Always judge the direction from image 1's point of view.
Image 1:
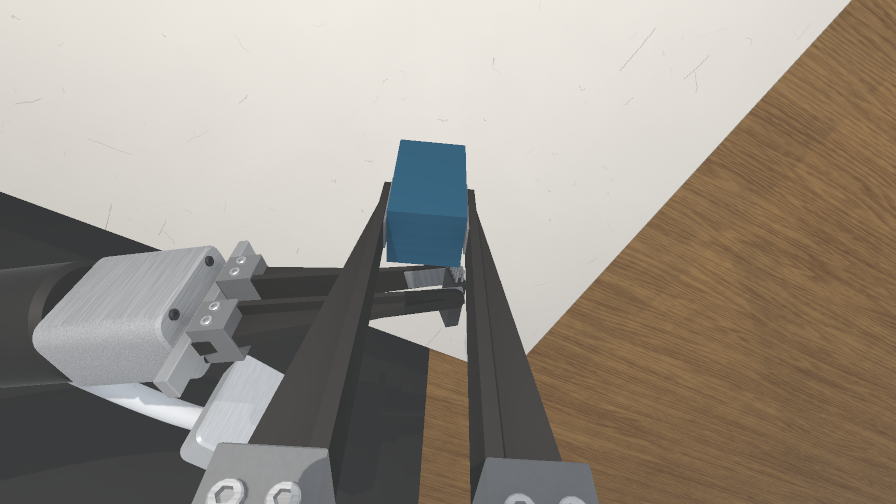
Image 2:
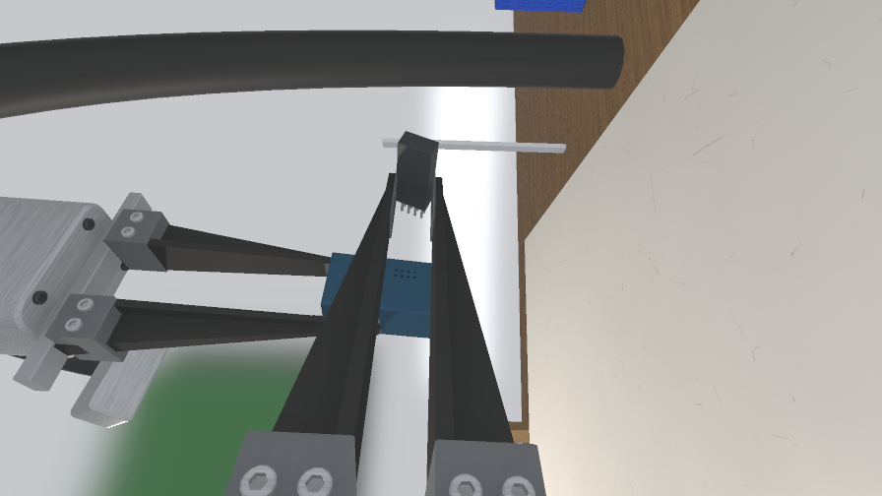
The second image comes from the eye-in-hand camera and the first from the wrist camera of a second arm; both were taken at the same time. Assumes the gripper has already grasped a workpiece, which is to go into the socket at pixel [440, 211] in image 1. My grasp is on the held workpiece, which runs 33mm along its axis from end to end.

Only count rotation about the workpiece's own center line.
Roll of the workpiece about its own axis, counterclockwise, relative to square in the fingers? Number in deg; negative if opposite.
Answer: 19.6

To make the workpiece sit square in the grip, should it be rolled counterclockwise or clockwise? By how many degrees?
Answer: 19.6° clockwise

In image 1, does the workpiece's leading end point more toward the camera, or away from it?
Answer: Toward
